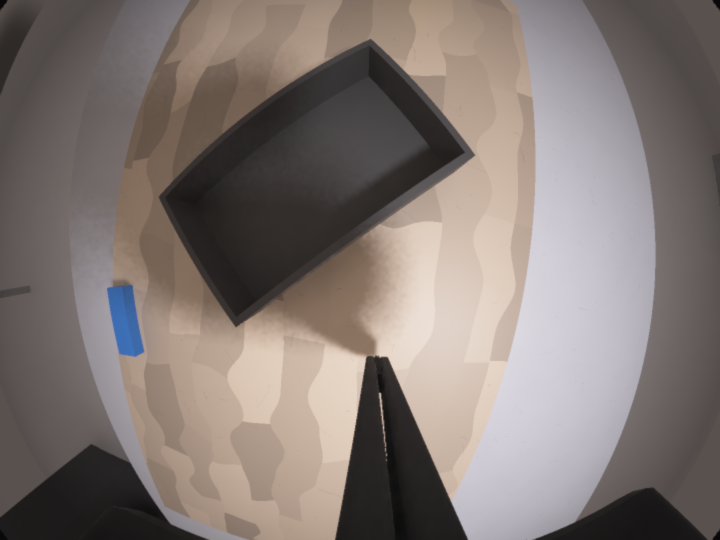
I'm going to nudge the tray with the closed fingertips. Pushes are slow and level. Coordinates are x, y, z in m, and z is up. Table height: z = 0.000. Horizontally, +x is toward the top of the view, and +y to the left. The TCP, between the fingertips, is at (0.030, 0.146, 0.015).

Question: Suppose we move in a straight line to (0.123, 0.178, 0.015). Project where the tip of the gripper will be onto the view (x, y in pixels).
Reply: (319, 196)

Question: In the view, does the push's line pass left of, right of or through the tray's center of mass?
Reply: Through it

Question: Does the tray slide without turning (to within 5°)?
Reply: Yes

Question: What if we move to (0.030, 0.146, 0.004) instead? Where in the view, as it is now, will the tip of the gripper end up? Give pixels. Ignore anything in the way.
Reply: (376, 356)

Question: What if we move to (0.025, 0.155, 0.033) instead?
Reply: (360, 386)
